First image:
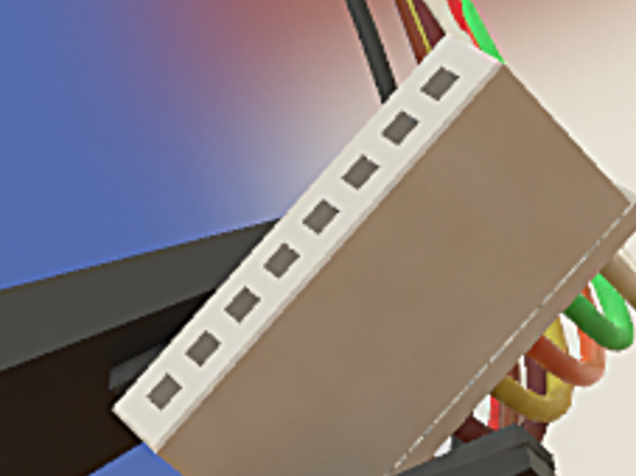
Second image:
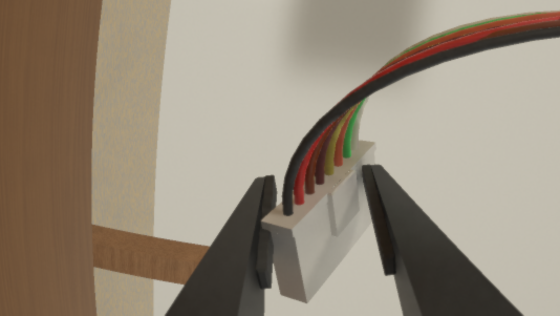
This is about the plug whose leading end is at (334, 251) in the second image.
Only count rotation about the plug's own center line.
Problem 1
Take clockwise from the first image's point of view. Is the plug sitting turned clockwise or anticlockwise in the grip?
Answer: anticlockwise

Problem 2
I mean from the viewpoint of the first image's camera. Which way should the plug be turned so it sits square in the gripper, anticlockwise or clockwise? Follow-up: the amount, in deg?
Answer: clockwise, 32°

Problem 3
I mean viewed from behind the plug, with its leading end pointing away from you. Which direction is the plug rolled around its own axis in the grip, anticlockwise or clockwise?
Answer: clockwise

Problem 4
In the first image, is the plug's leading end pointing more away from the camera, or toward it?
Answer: toward

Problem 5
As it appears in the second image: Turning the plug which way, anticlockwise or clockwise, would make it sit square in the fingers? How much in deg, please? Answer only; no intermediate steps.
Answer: anticlockwise, 32°
